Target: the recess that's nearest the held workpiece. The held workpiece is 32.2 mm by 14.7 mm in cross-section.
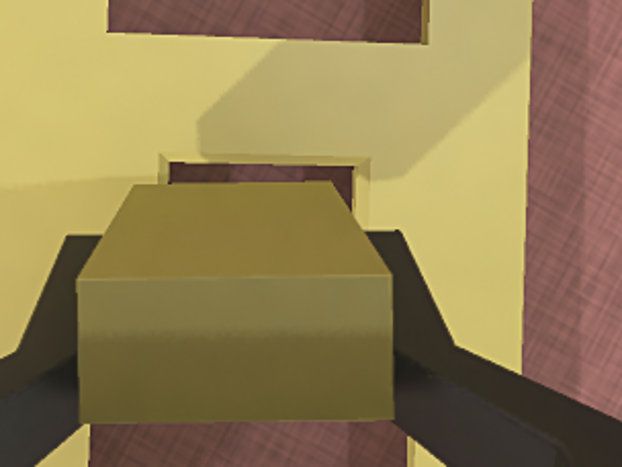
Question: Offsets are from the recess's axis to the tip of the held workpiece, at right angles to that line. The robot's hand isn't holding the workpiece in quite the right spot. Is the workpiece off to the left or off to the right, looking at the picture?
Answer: It's off to the left.
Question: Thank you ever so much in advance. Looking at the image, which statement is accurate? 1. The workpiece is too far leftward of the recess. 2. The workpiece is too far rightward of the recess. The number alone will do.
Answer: 1
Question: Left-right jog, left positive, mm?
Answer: -7.2 mm
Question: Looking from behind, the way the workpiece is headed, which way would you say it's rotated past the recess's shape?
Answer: Counterclockwise.
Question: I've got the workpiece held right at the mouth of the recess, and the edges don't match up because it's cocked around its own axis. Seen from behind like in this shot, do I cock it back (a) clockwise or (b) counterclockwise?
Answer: a
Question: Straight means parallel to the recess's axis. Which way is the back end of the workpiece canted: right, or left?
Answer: It's canted left.
